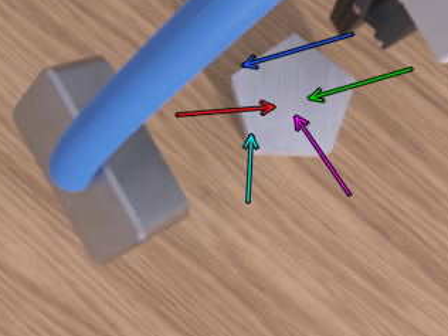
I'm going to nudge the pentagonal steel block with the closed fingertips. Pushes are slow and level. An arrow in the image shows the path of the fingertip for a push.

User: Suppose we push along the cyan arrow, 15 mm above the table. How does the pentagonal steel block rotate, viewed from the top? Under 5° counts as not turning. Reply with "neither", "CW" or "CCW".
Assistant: CW
